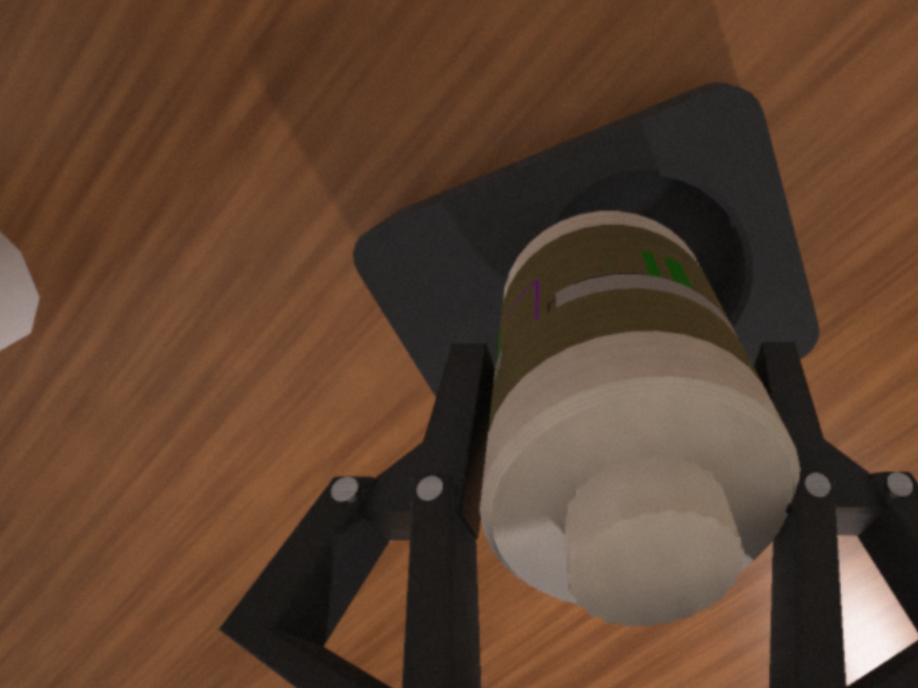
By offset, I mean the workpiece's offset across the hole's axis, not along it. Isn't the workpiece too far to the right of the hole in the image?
No

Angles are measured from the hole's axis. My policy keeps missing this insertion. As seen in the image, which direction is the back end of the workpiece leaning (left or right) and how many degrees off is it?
Right, 7 degrees

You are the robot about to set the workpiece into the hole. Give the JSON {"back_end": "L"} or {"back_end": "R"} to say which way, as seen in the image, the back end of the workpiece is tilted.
{"back_end": "R"}

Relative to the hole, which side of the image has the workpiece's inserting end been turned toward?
Left

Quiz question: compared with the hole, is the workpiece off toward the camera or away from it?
Away from it

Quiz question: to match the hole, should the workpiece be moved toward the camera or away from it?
Toward it

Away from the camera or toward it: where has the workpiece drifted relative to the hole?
Away from it

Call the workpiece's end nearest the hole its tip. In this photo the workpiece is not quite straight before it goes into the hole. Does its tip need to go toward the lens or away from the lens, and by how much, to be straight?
Away from the lens, 6°

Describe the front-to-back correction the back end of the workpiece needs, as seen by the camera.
Leaning toward the camera
